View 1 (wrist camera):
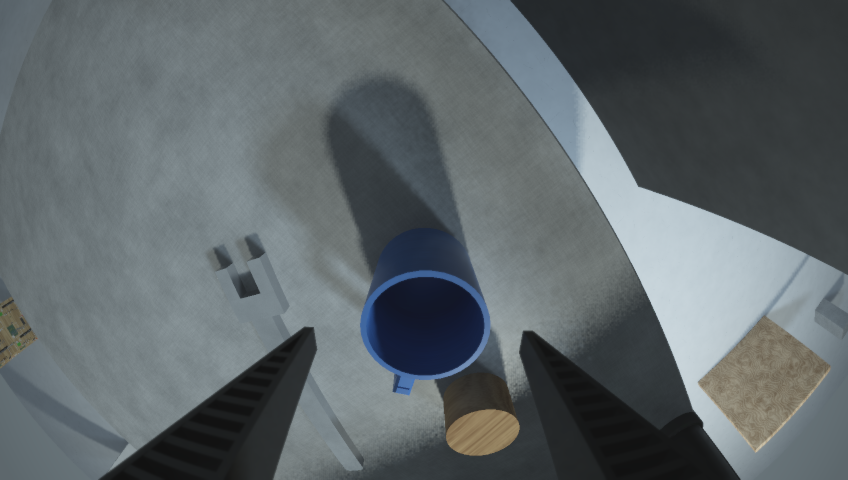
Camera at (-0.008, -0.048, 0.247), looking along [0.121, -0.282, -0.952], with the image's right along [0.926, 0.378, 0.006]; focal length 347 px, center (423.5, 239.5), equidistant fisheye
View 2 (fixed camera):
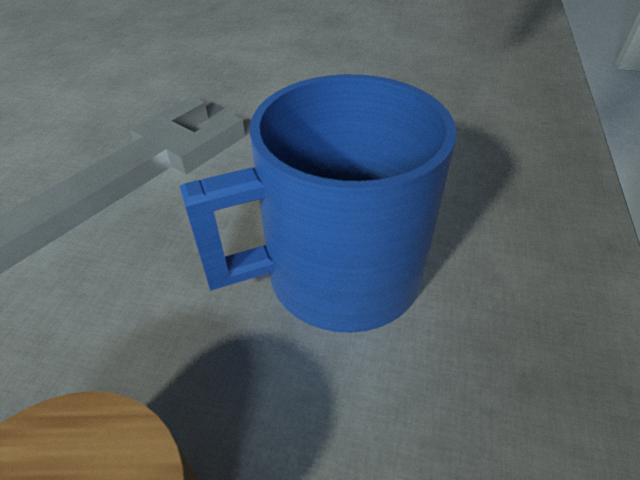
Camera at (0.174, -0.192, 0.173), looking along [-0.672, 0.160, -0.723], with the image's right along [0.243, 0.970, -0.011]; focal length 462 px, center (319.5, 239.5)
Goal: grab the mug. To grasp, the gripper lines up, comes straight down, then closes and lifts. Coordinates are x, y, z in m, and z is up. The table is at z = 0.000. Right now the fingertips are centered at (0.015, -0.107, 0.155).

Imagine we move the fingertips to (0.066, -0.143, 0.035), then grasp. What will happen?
It's held firmly, and lifts cleanly.

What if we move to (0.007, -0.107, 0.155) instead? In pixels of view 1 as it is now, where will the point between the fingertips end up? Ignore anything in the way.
(393, 334)
